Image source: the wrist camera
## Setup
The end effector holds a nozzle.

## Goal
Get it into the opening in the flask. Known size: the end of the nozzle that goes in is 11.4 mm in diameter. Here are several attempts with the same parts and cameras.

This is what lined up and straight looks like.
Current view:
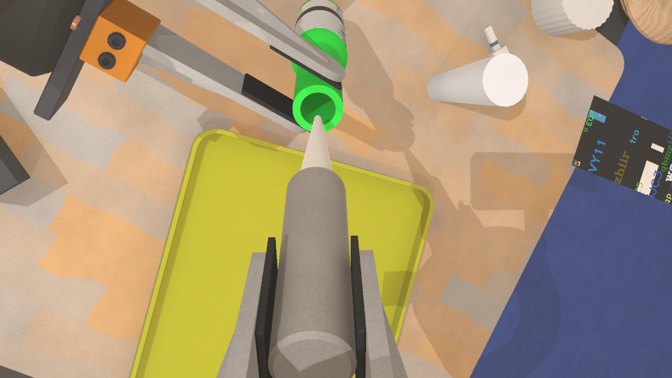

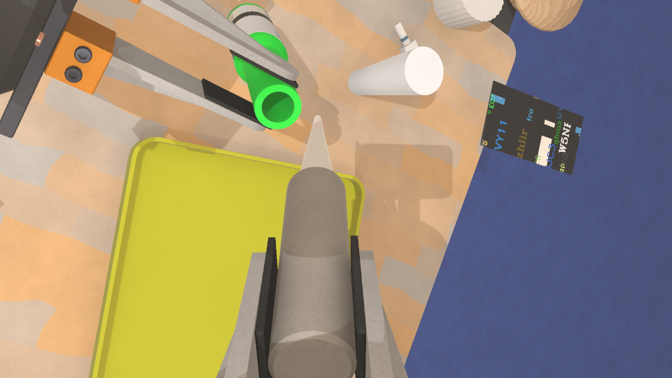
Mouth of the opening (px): x=278, y=107
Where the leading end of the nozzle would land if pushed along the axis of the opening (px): x=304, y=91
